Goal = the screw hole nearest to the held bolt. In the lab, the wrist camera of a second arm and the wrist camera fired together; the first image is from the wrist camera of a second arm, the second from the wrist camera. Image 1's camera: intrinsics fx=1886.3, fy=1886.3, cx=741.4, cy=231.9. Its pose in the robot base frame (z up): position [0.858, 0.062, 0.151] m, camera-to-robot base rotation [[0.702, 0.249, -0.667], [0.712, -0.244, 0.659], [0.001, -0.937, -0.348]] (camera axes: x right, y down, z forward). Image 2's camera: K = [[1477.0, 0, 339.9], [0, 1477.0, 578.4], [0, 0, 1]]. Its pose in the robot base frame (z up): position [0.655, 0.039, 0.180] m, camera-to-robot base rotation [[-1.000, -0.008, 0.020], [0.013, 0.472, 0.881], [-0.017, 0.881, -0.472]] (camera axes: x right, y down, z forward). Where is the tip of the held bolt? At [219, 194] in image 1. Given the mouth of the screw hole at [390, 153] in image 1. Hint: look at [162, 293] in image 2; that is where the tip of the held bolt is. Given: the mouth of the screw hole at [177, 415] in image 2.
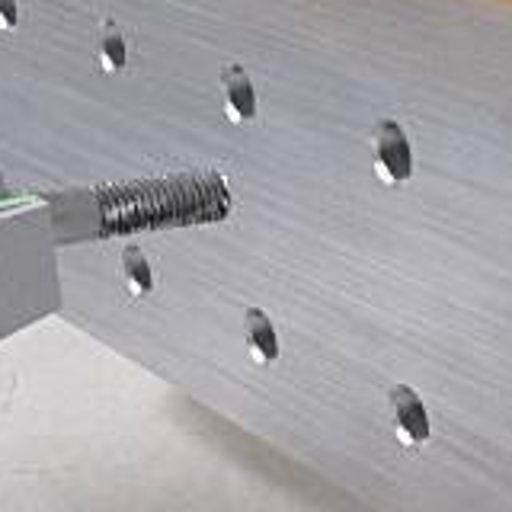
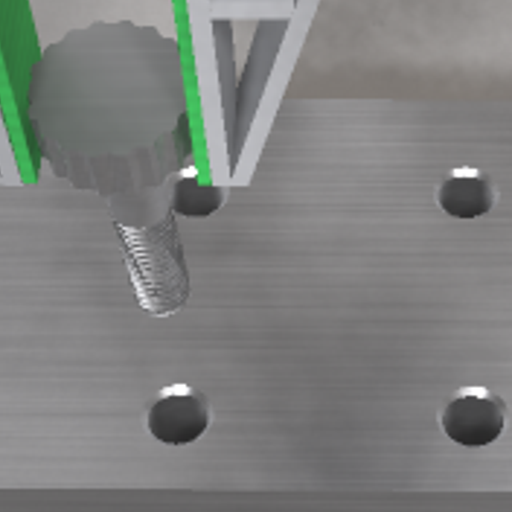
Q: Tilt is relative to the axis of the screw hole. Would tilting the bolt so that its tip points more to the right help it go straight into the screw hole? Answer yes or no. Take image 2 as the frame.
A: no
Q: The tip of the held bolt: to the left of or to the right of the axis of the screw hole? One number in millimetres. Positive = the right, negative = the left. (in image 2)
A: 1
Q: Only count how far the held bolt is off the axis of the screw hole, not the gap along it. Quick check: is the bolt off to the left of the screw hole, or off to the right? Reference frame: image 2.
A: It's off to the right.
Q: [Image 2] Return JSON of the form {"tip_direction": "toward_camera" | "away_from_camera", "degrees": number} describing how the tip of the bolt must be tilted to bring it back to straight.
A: {"tip_direction": "toward_camera", "degrees": 6.0}
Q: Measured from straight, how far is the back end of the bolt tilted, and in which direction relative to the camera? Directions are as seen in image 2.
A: 6.0°, toward the camera
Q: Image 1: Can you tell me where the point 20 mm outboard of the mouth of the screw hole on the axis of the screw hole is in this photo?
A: [240, 192]
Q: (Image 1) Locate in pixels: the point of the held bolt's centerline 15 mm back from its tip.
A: [92, 212]
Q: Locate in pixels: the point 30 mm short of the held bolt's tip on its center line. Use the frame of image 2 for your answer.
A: [112, 99]
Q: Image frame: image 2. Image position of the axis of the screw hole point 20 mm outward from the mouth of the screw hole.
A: [156, 307]
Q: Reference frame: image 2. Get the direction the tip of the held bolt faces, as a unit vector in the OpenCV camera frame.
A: [0.03, 0.37, 0.93]
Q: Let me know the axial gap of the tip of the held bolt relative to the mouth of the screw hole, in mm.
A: 22 mm
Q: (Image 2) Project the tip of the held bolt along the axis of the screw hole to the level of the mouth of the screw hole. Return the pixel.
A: [185, 415]
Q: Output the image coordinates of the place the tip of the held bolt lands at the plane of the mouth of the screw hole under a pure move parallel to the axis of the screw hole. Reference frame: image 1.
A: [386, 151]
